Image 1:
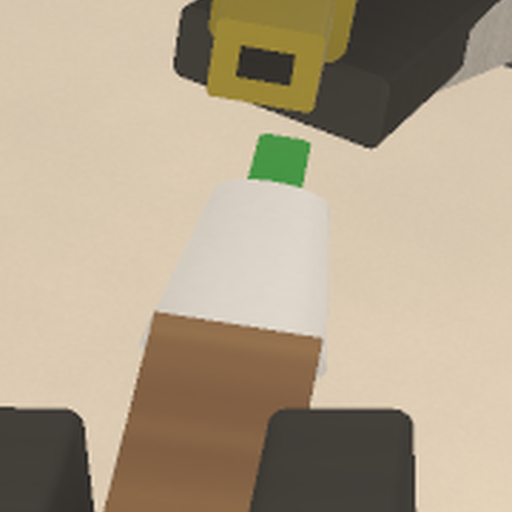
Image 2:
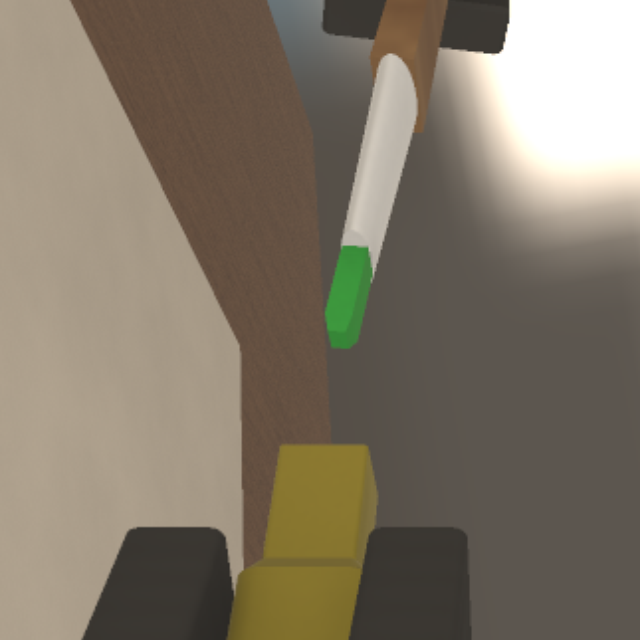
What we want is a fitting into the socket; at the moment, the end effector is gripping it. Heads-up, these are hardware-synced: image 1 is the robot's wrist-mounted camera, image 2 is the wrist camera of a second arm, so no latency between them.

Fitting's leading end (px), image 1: (284, 145)
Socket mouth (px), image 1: (265, 65)
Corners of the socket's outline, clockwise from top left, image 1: (240, 45), (295, 54), (290, 86), (235, 76)
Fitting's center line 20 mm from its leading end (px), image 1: (251, 283)
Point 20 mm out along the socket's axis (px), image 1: (225, 205)
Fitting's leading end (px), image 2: (338, 339)
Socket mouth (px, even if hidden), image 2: (330, 472)
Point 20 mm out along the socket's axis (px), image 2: (355, 274)
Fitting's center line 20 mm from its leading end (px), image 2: (381, 161)
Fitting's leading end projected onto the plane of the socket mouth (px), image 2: (323, 453)
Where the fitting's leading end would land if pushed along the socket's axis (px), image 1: (302, 74)

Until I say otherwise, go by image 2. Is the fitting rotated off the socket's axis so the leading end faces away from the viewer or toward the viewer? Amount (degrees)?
1 degree away

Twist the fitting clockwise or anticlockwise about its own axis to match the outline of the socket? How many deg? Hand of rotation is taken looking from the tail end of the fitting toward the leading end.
1 degree anticlockwise

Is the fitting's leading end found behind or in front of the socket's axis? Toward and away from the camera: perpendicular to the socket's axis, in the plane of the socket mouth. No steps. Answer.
In front

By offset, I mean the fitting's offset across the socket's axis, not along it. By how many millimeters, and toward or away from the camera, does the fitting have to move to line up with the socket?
2.7 mm away from the camera.

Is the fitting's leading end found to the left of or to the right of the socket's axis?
Left

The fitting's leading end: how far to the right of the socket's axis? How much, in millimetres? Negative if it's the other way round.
-0.7
